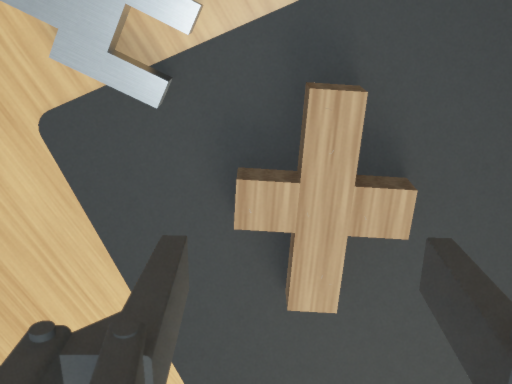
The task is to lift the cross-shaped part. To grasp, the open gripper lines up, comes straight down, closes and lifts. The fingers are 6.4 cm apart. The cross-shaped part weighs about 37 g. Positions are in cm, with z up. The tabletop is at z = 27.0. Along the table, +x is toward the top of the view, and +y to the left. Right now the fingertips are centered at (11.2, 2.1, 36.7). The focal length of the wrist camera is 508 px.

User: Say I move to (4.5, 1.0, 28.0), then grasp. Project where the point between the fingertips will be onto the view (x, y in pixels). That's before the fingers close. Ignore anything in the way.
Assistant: (307, 298)

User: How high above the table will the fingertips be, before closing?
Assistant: 1.0 cm

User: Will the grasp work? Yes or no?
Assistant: Yes

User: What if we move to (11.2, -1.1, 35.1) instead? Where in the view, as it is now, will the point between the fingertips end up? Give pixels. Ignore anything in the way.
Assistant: (409, 239)

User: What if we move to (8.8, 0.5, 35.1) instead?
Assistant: (351, 304)

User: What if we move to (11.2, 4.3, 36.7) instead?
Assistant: (225, 261)

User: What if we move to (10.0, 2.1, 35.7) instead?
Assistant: (301, 282)
